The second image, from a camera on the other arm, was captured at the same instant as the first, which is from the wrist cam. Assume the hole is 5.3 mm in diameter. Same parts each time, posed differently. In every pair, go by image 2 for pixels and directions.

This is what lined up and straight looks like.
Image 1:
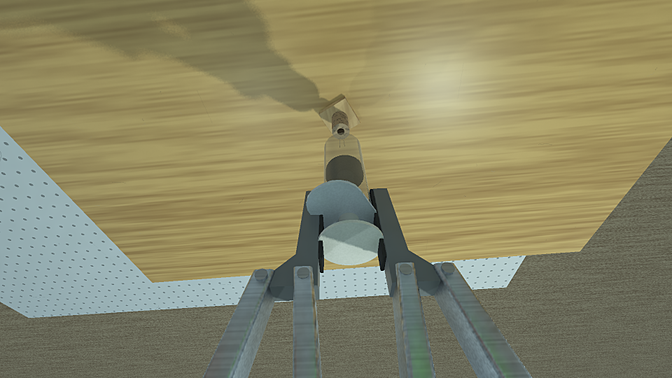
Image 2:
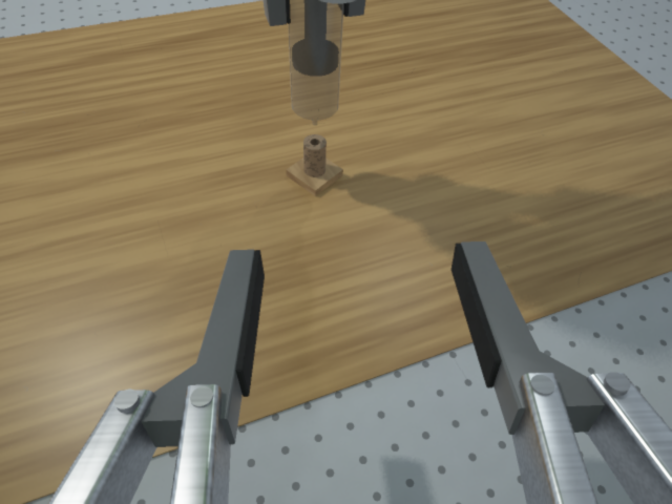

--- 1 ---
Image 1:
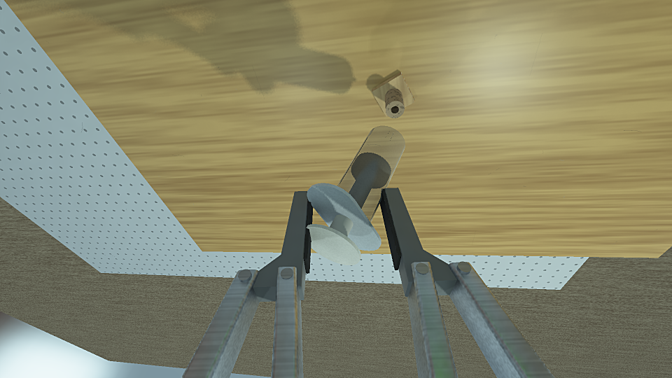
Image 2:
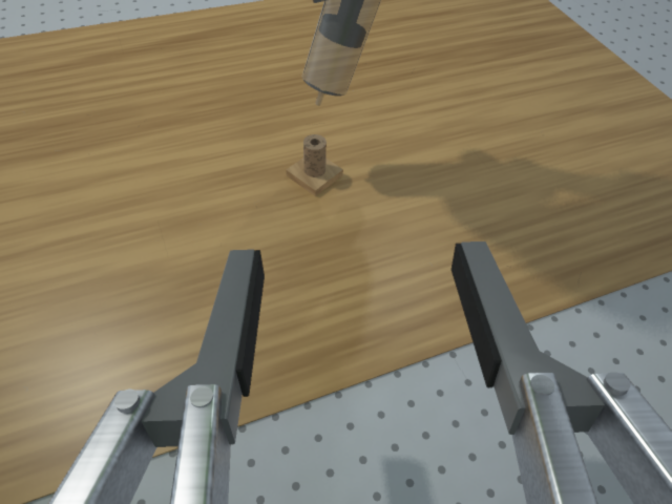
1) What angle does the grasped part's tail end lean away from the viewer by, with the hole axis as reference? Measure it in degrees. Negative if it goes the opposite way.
12

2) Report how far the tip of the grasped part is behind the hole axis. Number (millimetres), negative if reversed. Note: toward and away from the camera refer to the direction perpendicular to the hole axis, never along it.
5
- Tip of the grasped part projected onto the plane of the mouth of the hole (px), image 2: (317, 136)

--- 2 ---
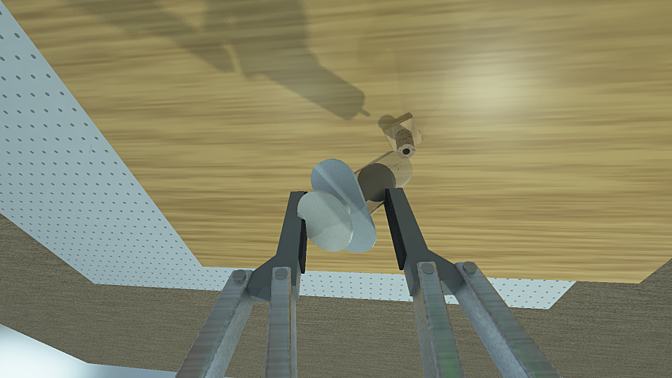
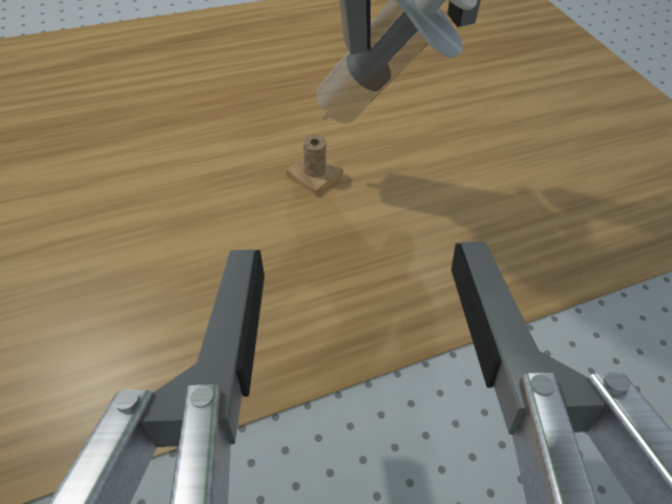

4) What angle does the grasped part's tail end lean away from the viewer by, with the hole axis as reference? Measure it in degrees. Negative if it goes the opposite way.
-8

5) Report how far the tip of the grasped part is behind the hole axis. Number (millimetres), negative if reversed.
1
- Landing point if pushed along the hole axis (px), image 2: (323, 140)

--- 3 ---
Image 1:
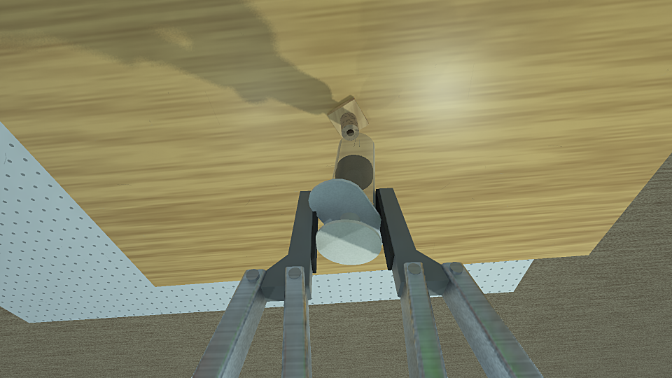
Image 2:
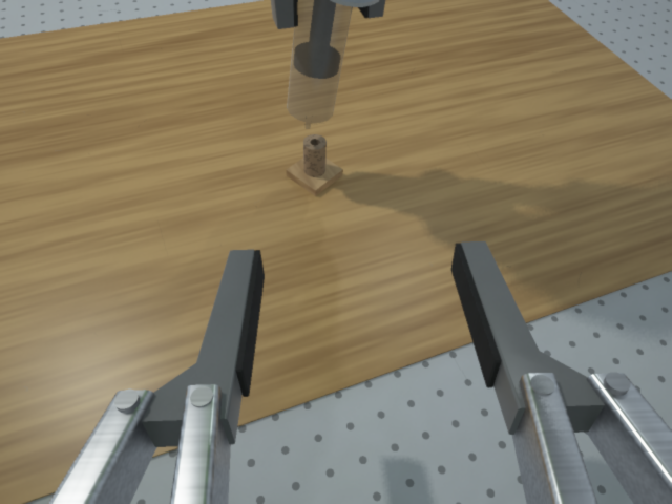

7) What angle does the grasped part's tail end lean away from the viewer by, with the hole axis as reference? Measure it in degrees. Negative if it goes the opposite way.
3

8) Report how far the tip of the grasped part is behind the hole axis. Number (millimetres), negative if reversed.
-1
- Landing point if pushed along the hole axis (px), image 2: (307, 142)

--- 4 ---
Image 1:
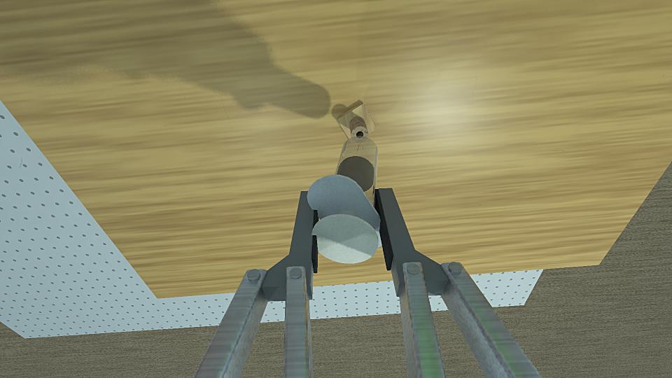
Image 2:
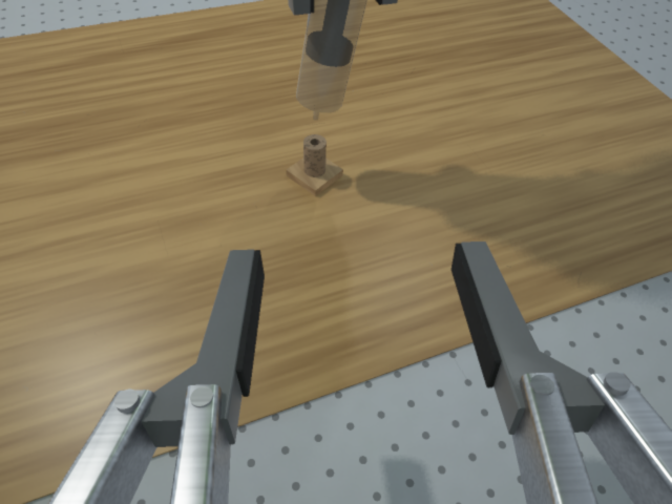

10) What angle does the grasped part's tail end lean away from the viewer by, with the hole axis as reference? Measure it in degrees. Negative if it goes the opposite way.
5

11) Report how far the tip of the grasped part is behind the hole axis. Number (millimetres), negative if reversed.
1
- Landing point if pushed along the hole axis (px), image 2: (315, 140)

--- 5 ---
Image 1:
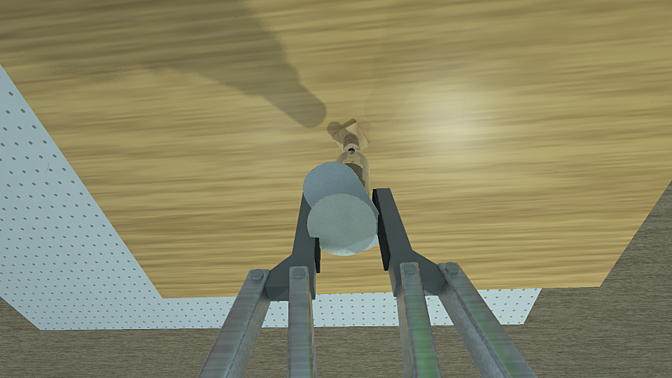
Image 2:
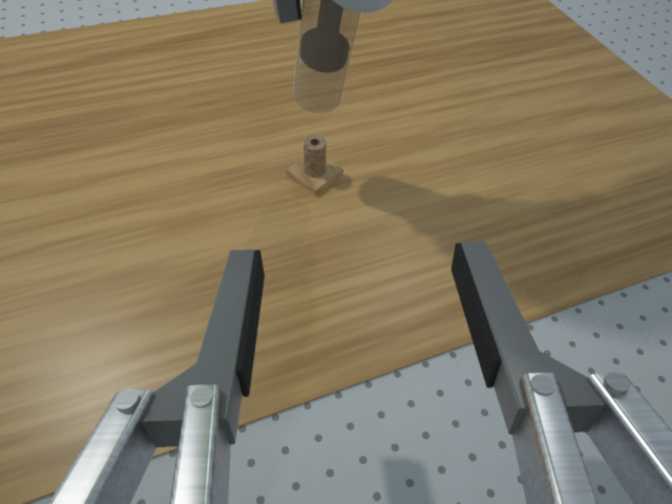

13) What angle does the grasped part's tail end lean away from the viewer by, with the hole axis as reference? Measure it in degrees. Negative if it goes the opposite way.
-8

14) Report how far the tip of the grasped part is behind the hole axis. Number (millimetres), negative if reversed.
0
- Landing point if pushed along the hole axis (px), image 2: (314, 141)
